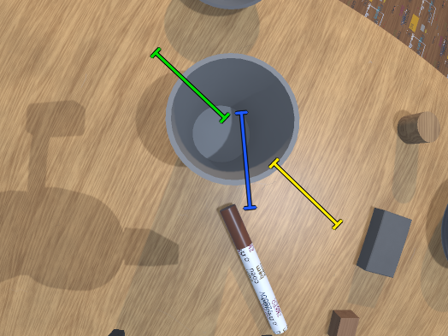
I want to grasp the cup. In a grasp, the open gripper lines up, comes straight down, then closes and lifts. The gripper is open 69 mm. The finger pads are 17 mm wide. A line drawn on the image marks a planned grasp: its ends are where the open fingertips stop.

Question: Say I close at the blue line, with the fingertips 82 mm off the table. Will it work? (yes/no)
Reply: yes
